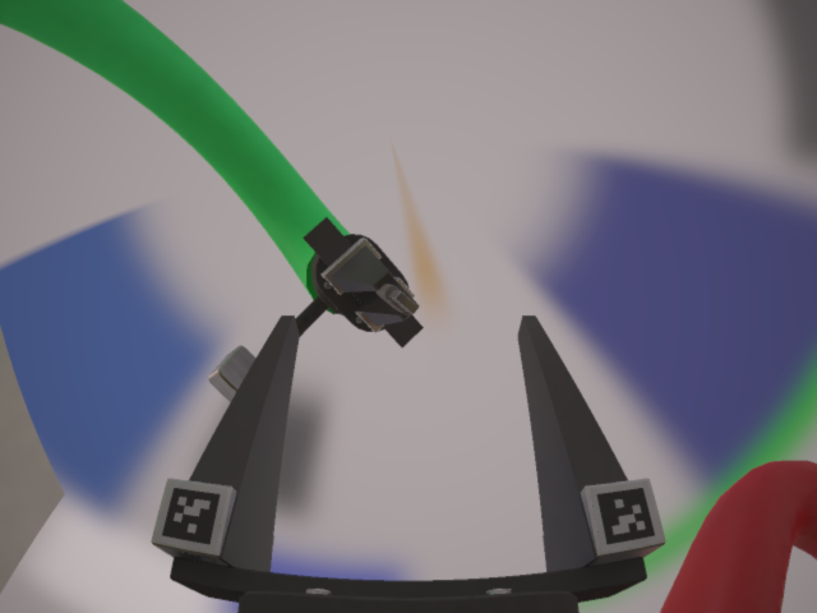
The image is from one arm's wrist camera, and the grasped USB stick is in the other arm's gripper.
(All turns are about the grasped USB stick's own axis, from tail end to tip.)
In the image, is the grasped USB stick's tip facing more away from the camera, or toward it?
toward

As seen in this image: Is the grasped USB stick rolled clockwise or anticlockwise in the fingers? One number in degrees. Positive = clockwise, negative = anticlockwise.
-8
